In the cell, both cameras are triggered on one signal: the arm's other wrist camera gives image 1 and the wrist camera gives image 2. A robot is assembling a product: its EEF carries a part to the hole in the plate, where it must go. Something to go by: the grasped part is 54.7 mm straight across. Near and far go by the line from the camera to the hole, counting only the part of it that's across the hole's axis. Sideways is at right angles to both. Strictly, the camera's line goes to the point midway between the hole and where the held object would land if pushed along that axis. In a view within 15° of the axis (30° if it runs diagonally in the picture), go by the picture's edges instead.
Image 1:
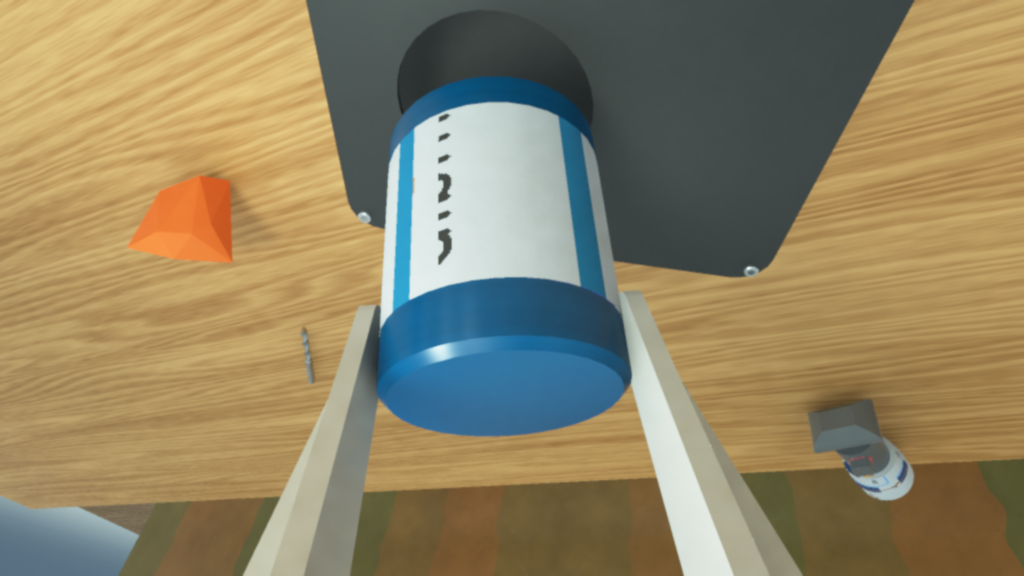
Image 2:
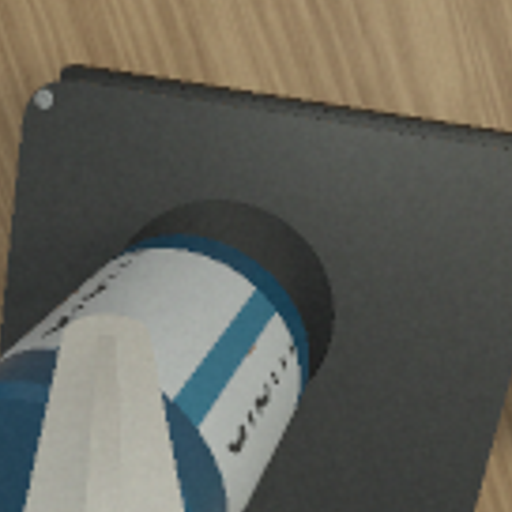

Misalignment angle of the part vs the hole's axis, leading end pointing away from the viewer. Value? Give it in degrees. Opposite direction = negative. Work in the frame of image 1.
-7

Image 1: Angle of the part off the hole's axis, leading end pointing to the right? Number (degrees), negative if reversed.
-14

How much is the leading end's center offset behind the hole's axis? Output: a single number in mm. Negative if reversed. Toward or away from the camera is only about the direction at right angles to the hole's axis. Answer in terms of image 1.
+1.4

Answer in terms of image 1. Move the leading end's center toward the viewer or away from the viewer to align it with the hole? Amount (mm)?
toward, 1.4 mm

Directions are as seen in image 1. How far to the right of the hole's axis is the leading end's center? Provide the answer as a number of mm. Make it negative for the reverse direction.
+2.8

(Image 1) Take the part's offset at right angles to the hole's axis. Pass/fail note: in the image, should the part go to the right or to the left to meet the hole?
To the left

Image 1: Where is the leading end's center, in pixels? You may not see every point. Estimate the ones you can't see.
(492, 151)

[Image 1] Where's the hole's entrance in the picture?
(494, 107)

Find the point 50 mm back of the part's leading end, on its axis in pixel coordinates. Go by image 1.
(500, 311)

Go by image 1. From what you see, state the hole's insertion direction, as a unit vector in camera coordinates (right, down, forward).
[0.15, -0.75, 0.64]

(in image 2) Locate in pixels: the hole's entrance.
(218, 312)

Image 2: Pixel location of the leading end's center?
(197, 340)

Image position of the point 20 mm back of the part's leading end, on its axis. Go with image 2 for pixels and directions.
(164, 381)

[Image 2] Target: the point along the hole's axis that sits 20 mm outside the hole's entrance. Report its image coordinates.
(205, 335)

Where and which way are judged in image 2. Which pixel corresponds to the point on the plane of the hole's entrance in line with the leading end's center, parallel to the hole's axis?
(208, 320)

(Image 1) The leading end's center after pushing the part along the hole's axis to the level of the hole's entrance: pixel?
(502, 114)

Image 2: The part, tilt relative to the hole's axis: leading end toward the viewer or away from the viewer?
toward

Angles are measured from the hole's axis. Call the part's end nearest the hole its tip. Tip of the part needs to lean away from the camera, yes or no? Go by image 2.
Yes
